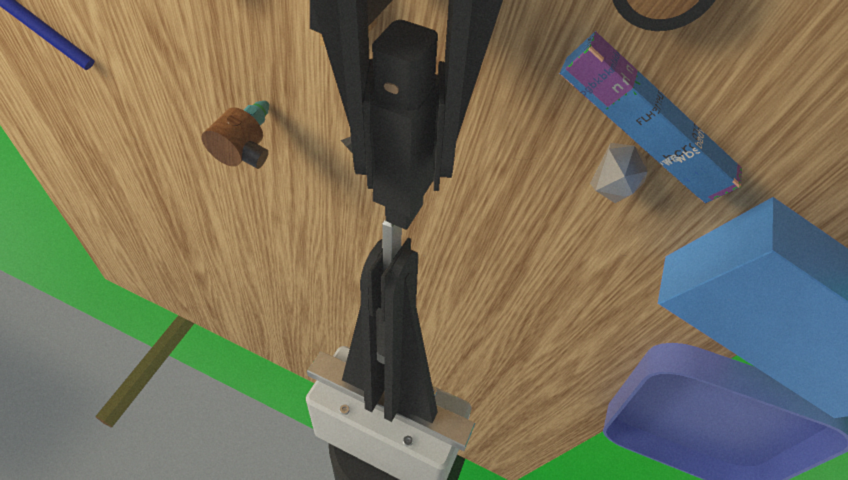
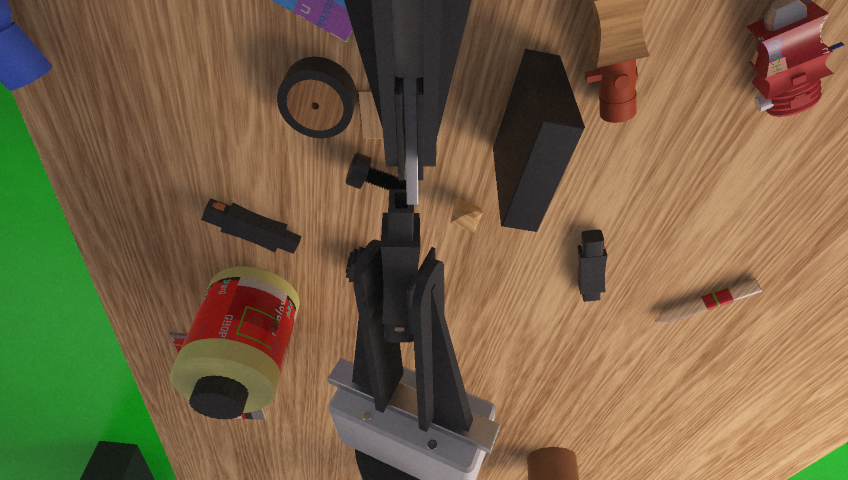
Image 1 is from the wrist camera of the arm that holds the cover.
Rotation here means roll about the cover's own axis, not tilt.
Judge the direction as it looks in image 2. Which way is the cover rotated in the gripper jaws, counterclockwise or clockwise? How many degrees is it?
counterclockwise, 26°

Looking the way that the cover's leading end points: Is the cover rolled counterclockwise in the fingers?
no

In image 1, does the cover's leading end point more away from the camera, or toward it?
away

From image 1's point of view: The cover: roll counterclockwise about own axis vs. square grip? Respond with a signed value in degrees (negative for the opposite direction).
-26
